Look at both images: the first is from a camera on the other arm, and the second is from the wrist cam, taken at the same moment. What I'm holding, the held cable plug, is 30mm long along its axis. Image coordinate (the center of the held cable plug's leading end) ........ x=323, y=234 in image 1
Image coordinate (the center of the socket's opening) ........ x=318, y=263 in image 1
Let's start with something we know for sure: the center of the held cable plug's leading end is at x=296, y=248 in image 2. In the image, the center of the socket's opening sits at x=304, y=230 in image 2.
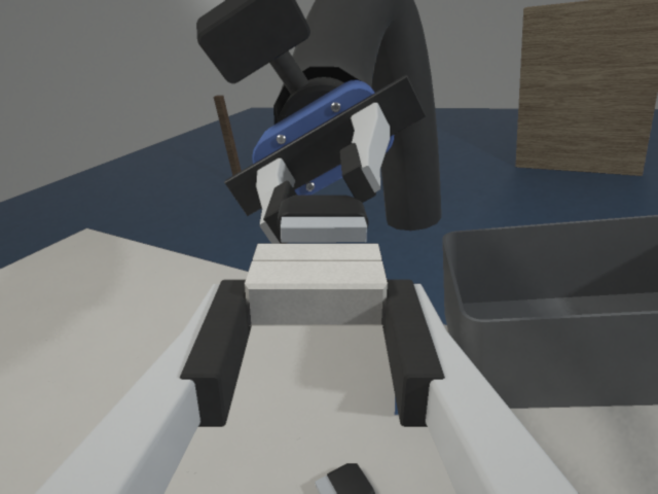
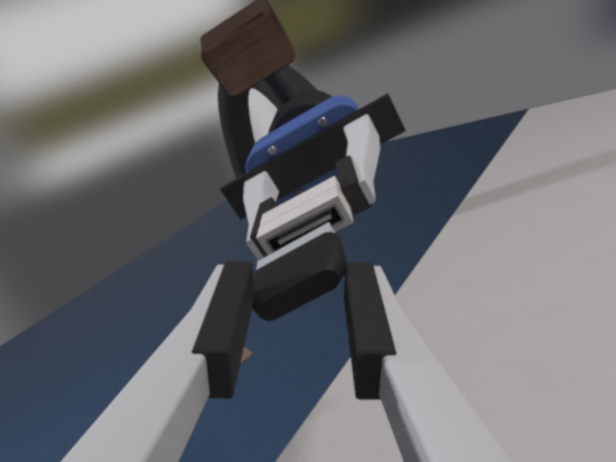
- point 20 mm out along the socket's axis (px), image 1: x=319, y=235
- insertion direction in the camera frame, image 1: [0.00, 0.42, -0.91]
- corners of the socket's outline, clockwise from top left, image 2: x=267, y=240, x=334, y=206, x=342, y=219, x=275, y=253
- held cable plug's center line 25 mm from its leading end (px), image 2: x=297, y=286
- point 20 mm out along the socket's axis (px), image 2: x=303, y=256
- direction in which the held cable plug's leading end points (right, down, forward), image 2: [-0.03, -0.40, 0.92]
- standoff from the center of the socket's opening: 16 mm
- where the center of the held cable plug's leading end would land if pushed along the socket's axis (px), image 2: x=298, y=228
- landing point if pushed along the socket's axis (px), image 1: x=323, y=256
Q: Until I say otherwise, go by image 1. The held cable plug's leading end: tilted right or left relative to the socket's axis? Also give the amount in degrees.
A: right, 2.5°
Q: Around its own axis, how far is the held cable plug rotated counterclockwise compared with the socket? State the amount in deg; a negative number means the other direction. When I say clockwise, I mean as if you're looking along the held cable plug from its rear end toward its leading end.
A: 1.0
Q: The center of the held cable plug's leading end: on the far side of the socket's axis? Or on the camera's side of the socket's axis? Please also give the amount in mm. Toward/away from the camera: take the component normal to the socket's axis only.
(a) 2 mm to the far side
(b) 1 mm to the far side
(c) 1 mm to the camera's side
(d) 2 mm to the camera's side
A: d
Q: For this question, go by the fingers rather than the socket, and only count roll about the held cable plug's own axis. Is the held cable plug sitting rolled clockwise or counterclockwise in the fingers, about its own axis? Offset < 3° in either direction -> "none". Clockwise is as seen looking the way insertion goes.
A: counterclockwise
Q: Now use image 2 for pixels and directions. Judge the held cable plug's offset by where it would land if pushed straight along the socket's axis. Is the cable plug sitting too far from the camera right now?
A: No
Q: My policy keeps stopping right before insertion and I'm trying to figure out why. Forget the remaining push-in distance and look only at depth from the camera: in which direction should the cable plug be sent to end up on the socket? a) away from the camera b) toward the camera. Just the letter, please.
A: a
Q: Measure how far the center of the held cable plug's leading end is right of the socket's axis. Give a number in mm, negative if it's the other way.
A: -2
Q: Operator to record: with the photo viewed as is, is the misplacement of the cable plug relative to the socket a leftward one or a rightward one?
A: Leftward
